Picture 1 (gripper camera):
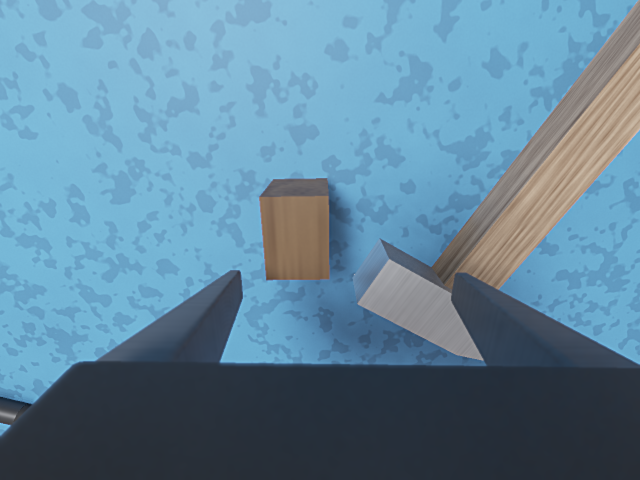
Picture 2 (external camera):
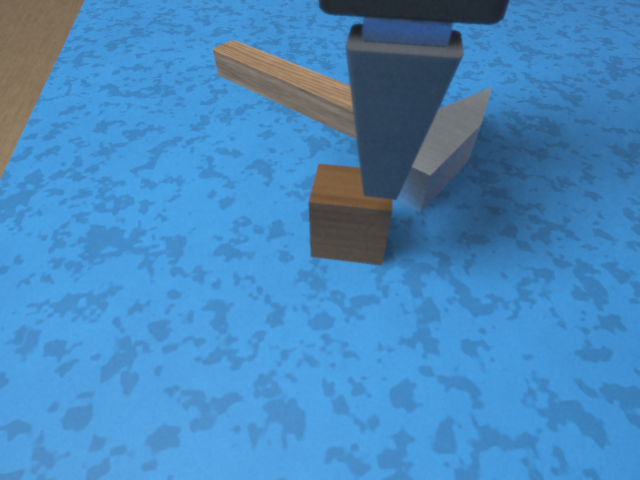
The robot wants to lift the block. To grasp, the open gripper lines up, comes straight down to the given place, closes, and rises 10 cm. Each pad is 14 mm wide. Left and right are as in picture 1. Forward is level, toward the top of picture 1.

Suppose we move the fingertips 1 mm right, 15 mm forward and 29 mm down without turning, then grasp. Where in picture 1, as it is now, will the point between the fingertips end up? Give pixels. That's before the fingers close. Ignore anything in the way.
[345, 226]

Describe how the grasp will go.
It's held firmly, and lifts cleanly.
